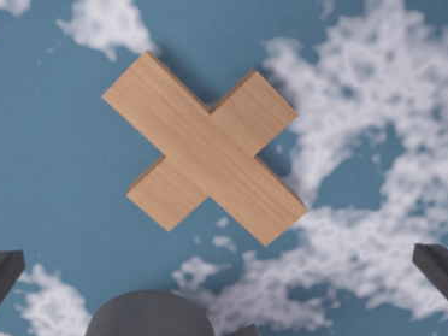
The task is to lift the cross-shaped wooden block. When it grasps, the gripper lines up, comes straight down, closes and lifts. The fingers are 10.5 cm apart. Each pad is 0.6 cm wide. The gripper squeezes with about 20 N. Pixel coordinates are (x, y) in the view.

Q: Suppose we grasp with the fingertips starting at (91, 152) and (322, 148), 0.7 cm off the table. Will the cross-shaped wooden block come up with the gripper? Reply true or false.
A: true
